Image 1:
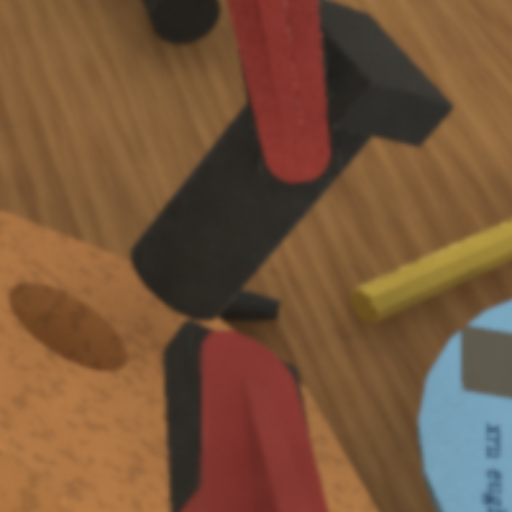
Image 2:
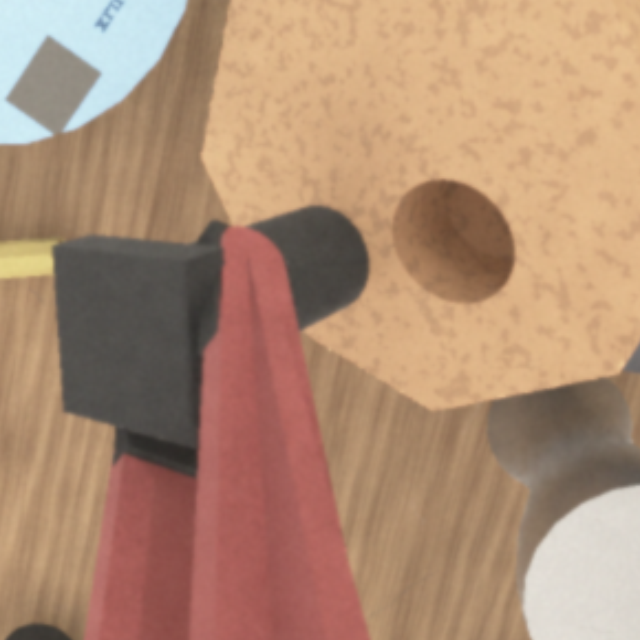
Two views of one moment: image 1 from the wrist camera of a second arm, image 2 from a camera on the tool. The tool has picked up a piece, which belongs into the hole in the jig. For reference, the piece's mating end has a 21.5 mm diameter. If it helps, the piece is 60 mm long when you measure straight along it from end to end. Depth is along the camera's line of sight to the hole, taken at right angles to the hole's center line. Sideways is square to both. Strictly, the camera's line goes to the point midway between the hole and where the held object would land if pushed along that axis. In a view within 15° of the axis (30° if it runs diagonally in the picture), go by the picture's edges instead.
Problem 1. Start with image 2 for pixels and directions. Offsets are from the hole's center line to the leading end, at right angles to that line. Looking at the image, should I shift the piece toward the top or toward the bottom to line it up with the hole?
Shift it toward the bottom of the image.

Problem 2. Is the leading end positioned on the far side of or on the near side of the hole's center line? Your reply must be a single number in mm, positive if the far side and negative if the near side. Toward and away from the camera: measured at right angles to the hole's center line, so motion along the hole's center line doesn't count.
19.2

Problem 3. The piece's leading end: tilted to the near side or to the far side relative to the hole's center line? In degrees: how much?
6° to the far side

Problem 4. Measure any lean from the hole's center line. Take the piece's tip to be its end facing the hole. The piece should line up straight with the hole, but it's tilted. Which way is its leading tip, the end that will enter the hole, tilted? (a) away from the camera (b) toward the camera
a

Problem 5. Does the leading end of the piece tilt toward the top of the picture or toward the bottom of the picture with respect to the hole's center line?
Down

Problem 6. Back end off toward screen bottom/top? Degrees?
Toward screen top, 5°
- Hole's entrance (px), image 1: [68, 325]
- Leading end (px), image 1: [176, 280]
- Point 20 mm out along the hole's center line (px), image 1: [124, 239]
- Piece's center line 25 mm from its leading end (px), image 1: [252, 187]
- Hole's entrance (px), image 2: [450, 241]
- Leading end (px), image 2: [321, 258]
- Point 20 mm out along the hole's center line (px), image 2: [403, 278]
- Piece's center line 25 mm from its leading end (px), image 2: [250, 287]
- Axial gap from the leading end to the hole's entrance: 11.8 mm
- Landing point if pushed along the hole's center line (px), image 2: [351, 239]
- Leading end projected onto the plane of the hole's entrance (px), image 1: [144, 327]
